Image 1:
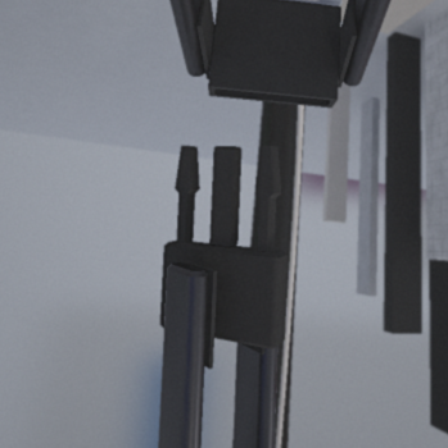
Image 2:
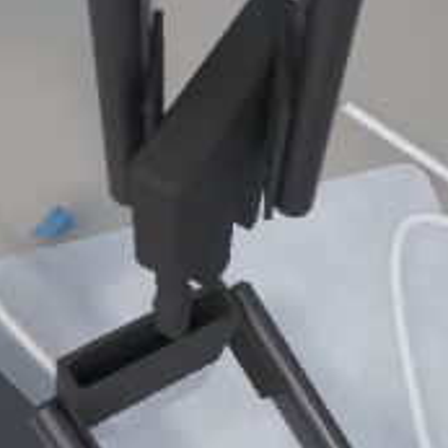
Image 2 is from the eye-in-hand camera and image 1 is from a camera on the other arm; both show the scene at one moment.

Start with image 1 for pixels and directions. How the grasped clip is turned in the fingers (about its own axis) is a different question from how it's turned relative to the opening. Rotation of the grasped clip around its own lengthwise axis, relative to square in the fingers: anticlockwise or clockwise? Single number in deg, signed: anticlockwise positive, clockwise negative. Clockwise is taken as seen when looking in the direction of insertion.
-26

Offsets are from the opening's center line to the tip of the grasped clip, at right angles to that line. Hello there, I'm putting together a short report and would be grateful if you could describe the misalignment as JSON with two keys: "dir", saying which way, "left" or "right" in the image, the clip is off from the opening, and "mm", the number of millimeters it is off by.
{"dir": "left", "mm": 10.8}

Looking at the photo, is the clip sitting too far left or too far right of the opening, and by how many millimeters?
Too far left, 10.8 mm

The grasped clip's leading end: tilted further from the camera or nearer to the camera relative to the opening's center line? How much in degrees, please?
9 deg nearer

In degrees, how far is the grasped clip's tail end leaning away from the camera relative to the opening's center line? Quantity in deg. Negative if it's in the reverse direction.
9

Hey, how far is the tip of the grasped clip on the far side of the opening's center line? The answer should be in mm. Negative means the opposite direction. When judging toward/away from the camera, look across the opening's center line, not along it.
1.7

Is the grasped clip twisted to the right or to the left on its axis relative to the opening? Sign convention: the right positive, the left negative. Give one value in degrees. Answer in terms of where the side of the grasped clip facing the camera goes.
-29
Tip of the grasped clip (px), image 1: (228, 146)
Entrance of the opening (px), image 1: (272, 97)
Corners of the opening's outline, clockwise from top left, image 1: (213, 88), (331, 100), (327, 106), (214, 95)
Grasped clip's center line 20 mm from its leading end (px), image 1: (224, 221)
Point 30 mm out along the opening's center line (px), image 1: (264, 207)
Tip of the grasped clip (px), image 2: (209, 272)
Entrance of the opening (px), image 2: (151, 336)
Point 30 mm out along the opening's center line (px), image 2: (170, 272)
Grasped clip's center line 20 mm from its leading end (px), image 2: (213, 208)
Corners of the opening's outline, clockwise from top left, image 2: (65, 363), (218, 286), (233, 311), (80, 390)
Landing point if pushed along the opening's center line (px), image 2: (197, 302)
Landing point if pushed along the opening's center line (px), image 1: (232, 95)

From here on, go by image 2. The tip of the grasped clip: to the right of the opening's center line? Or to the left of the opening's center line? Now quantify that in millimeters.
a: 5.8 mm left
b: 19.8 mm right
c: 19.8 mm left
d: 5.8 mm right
d

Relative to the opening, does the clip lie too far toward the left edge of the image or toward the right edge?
It lies too far toward the right edge.
